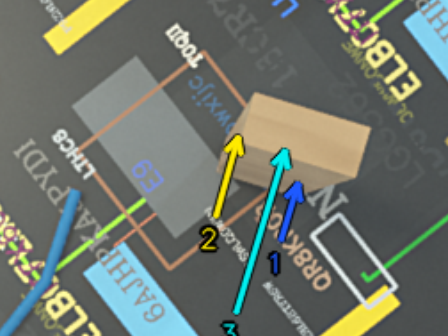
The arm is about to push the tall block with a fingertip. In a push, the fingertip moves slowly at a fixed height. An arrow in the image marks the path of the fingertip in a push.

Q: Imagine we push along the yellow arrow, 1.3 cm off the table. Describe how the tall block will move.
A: It slides, and turns clockwise by about 40° (seen from above).
